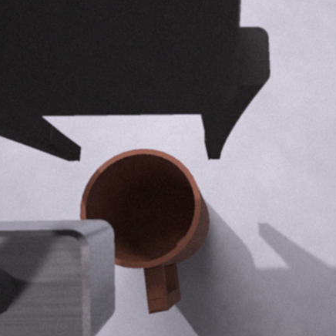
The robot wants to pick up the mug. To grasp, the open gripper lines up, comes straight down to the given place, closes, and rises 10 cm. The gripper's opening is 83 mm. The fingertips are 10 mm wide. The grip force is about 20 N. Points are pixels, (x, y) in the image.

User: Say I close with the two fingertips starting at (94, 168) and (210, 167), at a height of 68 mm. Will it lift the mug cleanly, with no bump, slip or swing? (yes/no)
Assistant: no
